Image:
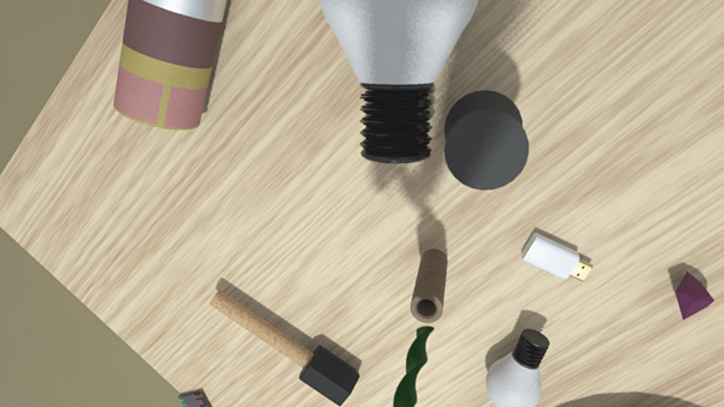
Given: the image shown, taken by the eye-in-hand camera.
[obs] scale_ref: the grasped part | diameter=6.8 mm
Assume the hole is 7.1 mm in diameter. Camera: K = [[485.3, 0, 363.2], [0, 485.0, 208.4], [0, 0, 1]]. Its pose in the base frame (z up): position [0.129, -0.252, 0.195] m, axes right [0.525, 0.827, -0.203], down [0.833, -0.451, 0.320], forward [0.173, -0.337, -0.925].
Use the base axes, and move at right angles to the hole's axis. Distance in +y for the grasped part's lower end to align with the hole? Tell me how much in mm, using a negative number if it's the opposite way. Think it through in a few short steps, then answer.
Move right ≈ -0.7 mm, along [0.61, 0.79, 0.00]
Move away from the camera ≈ -1.3 mm, along [0.79, -0.61, 0.00]
y: -0.7 × 0.79 + -1.3 × -0.61 = 0.2 mm
So: +0.2
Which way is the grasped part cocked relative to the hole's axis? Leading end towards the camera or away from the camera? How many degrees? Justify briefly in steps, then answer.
If it were straight, the grasped part would be seen about 33° from end-on
It's seen about 40° from end-on
Its tail end leans 40 - 33 = 7° away from the camera, so its leading end points towards the camera
So: towards, 7 degrees
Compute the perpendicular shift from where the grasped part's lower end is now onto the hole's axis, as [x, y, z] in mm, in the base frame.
[-1.5, 0.2, 0.0]
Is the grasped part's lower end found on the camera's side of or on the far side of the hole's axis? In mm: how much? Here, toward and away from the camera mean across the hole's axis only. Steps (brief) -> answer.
Leading end at (425, 329), hole at (426, 308)
Gap along the axis ≈ 11.3 mm
Pushed straight in, it lands at (427, 312)
Its miss has a component of 3.2 px away from the camera
Scale that way ≈ 2.42 px/mm
Offset = 3.2 / 2.42 = 1.3 mm
So: far side, 1.3 mm
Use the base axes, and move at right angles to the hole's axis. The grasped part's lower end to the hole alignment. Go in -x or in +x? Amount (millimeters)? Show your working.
Move right ≈ -0.7 mm, along [0.61, 0.79, 0.00]
Move away from the camera ≈ -1.3 mm, along [0.79, -0.61, 0.00]
x: -0.7 × 0.61 + -1.3 × 0.79 = -1.5 mm
So: -x, 1.5 mm
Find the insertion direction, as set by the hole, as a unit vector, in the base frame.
[0.00, 0.00, -1.00]
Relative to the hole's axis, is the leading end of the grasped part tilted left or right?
right
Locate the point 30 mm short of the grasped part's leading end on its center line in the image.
(406, 395)
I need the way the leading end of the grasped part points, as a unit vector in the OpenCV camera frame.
[0.29, -0.41, 0.87]
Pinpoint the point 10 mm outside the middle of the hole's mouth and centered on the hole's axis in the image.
(423, 323)
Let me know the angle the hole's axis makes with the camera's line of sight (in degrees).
31 degrees
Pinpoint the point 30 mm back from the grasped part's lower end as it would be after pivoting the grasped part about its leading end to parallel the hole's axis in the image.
(416, 388)
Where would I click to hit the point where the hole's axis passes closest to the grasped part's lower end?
(423, 325)
